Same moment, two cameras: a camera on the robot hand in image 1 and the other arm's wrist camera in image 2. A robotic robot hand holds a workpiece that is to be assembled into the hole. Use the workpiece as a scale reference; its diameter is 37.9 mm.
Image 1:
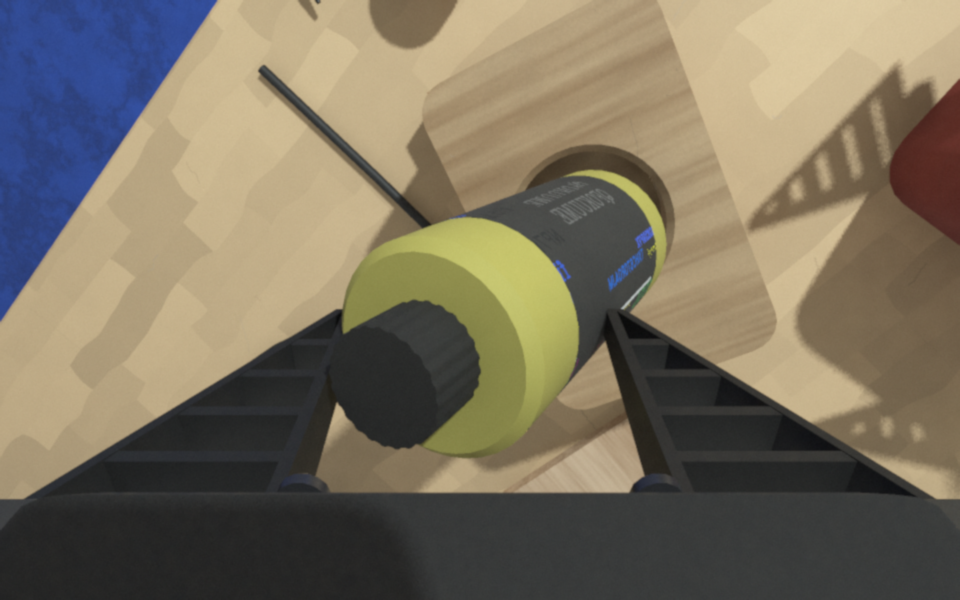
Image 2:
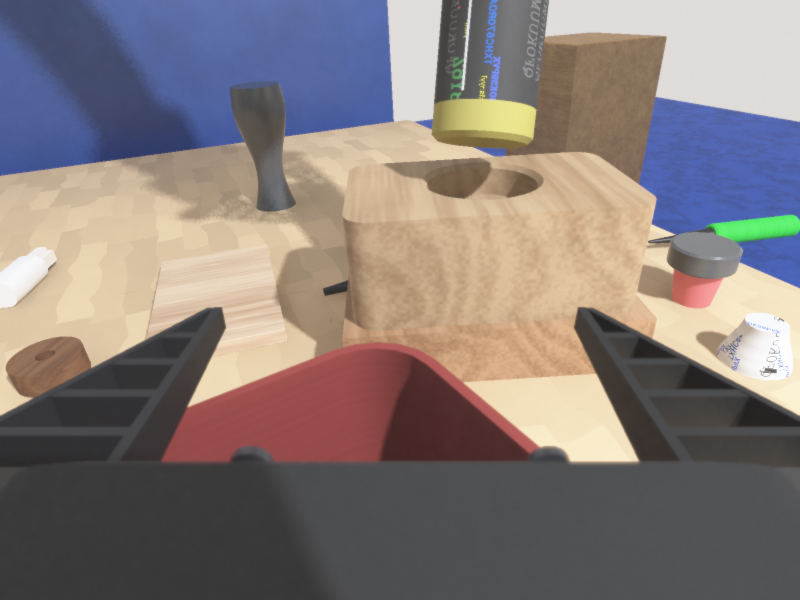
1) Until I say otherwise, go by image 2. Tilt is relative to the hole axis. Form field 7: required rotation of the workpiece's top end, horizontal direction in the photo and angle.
Left, 3.9°
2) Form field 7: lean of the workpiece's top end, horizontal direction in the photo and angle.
Right, 3.9°
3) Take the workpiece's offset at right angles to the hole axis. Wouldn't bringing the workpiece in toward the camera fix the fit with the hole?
No
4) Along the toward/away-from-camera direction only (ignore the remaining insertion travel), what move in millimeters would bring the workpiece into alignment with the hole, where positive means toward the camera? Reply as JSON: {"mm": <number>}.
{"mm": -1.0}
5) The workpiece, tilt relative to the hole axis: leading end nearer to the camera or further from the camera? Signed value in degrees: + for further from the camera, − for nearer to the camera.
-20.2
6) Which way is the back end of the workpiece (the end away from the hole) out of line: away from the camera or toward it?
Away from the camera
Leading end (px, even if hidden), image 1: x=595, y=241
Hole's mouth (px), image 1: x=589, y=229
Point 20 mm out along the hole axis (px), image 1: x=591, y=244
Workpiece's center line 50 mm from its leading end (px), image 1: x=513, y=297
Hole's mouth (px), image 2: x=481, y=179
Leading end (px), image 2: x=481, y=142
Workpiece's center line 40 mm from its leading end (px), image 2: x=492, y=28
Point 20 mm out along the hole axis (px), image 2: x=483, y=126
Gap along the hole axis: 14.3 mm
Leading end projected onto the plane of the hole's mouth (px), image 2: x=479, y=179
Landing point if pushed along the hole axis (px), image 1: x=593, y=230
